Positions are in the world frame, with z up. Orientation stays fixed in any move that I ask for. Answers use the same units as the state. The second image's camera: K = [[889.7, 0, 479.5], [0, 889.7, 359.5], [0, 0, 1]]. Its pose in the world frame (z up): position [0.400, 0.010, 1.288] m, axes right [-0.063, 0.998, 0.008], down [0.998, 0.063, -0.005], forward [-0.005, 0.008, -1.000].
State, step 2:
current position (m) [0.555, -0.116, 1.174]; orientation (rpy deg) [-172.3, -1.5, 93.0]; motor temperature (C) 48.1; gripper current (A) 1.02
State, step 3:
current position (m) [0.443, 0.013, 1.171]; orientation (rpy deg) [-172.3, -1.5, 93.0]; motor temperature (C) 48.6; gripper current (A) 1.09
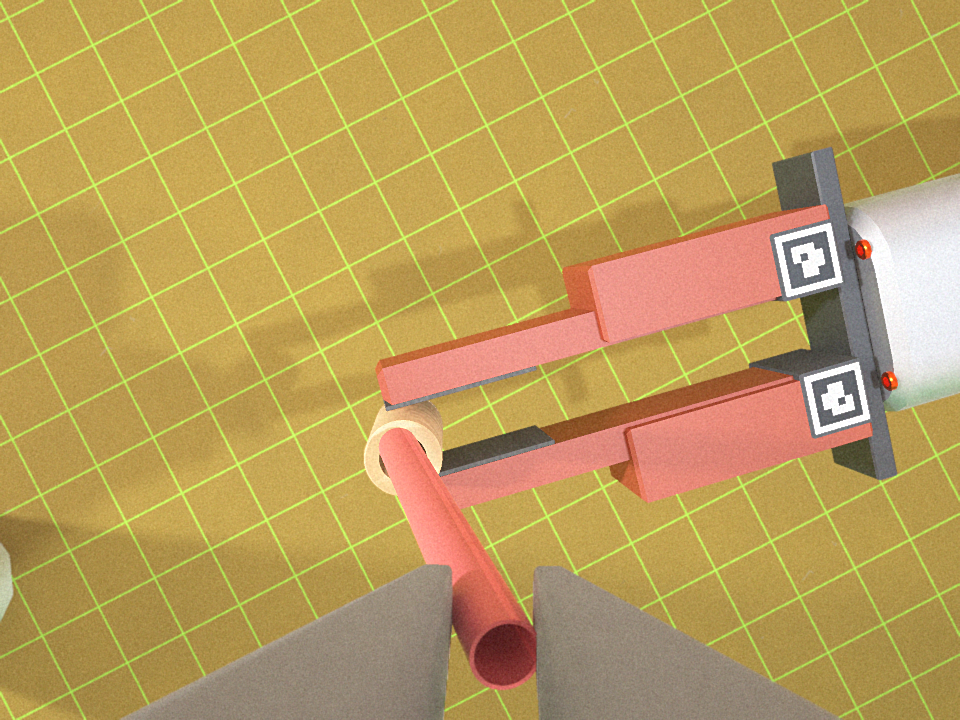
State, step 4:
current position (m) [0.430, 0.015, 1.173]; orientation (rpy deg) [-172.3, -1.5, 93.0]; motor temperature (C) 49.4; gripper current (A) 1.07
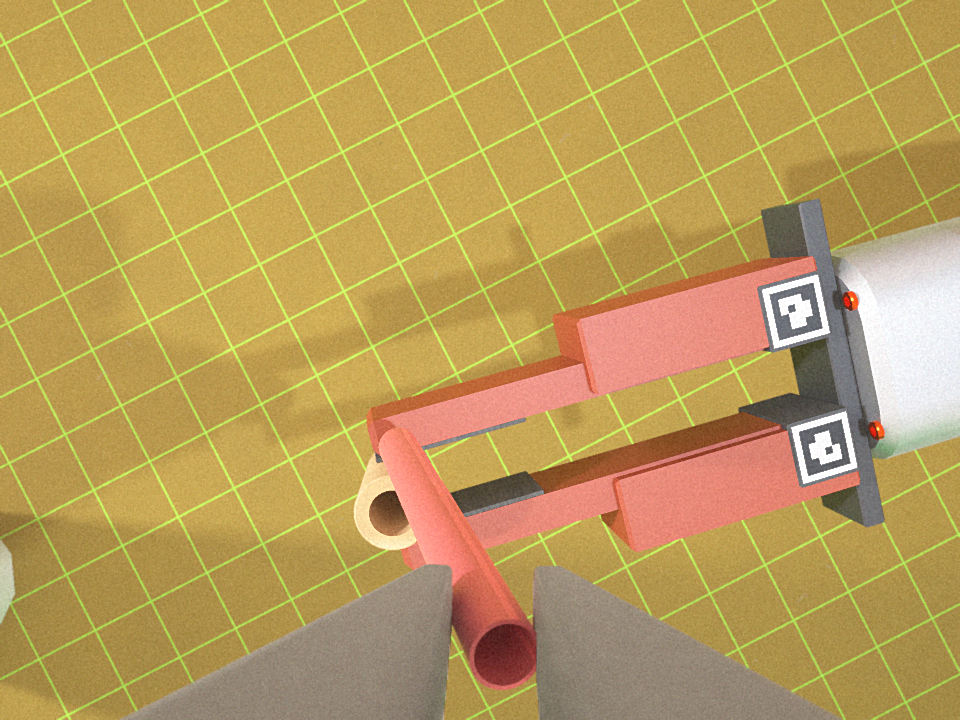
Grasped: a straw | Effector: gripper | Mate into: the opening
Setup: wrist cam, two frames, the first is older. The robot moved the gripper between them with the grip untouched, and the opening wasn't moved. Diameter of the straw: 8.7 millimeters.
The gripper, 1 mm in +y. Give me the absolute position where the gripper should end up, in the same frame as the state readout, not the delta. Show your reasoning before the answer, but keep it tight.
Now at [0.430, 0.015, 1.173]
Move by [0.000, 0.001, 0.000]
x: 0.430 + 0.000 = 0.430
y: 0.015 + 0.001 = 0.016
z: 1.173 + 0.000 = 1.173
Final answer: [0.430, 0.016, 1.173]
